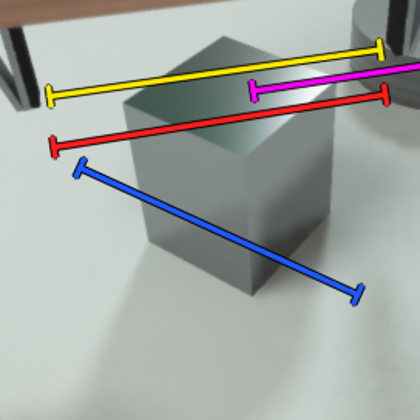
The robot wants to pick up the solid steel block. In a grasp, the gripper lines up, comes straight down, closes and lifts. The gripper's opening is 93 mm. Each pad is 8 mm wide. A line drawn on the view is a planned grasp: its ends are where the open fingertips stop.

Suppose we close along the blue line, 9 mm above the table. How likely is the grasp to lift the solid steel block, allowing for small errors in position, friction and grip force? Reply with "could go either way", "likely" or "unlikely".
likely
